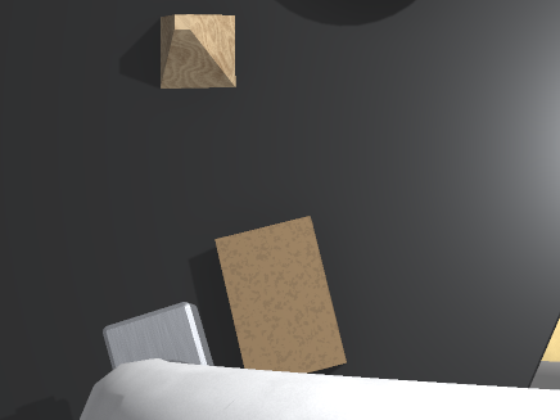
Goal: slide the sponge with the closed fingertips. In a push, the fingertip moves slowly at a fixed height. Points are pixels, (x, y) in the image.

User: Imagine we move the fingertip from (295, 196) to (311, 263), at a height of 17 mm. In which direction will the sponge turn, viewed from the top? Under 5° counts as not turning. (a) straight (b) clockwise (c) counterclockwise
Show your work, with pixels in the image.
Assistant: In the image, it goes mostly down.
The center of mass is at (281, 301).
The push's line passes right of the center of mass.
Pushing down, right of the center of mass, turns it clockwise.
Answer: b
